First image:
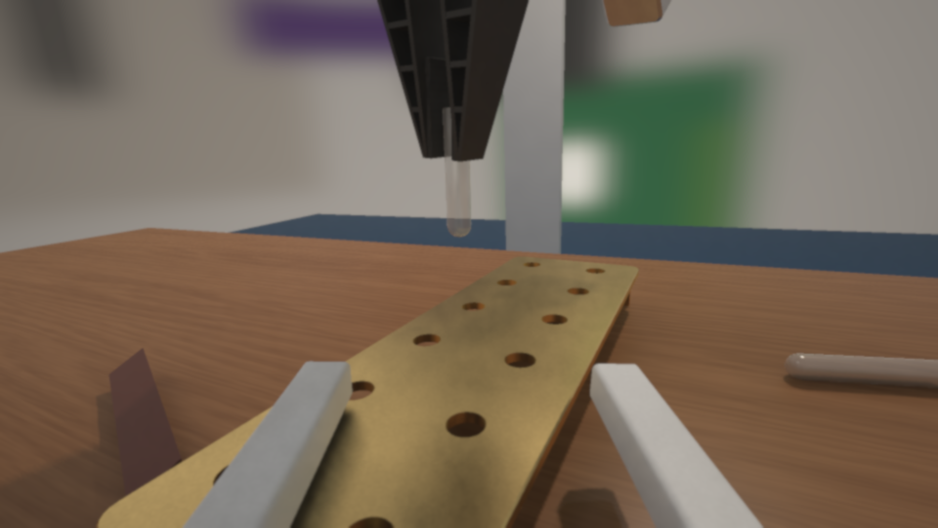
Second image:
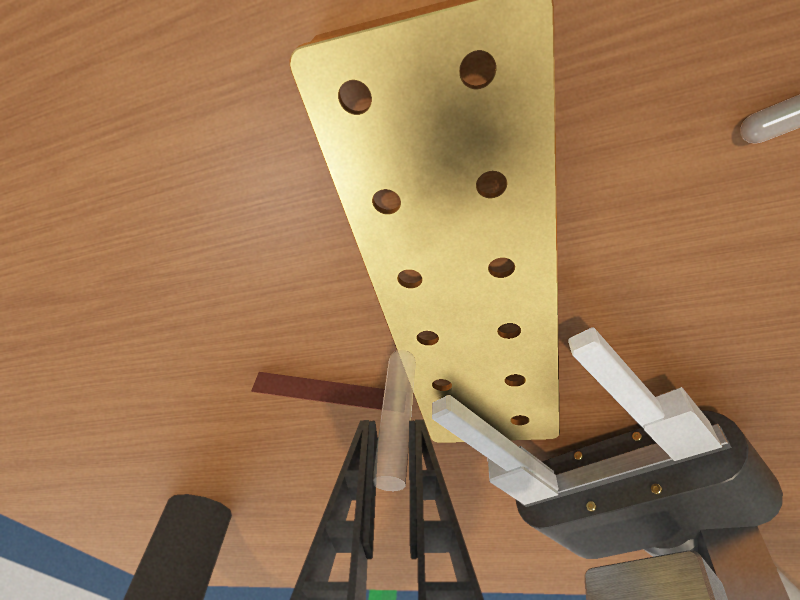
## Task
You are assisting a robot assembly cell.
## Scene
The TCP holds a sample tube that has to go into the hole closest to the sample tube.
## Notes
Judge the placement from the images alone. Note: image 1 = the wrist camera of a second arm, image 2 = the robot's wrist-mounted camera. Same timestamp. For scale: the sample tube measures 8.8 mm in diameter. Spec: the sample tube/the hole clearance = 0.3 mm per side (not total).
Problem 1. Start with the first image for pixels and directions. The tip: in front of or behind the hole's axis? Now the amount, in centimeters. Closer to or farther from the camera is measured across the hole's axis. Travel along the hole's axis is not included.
in front, 0.49 cm

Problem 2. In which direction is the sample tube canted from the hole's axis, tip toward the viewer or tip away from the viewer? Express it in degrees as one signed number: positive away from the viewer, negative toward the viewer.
0

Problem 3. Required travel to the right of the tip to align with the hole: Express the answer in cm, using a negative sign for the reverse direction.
+0.42

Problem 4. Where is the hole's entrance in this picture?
(473, 306)

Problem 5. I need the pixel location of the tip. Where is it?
(459, 236)

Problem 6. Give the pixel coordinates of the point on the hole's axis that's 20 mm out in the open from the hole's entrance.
(471, 257)

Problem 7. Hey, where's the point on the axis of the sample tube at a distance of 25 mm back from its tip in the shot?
(457, 166)

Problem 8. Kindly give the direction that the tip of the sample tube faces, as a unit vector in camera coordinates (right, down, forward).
[0.03, 0.97, 0.26]

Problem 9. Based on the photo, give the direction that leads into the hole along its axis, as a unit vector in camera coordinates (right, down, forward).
[0.04, 0.96, 0.26]

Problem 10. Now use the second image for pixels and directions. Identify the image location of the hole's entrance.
(409, 279)

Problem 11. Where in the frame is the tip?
(403, 352)

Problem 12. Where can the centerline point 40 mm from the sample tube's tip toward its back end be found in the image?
(390, 467)

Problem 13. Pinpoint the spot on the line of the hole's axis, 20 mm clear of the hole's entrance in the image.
(404, 318)

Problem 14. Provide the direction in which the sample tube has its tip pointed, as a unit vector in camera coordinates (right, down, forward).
[0.09, -0.68, 0.72]

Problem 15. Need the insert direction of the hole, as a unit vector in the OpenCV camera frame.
[0.10, -0.69, 0.71]

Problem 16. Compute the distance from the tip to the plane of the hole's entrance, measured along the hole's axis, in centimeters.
2.96 cm

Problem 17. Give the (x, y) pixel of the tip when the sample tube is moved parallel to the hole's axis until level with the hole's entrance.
(410, 291)

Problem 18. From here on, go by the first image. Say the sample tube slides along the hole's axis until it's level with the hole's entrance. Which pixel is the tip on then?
(463, 311)

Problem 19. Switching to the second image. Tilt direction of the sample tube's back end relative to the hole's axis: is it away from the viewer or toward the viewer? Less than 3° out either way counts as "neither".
neither

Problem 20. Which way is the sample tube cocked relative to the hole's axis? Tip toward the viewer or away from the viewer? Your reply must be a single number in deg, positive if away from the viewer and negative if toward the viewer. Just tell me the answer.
+1
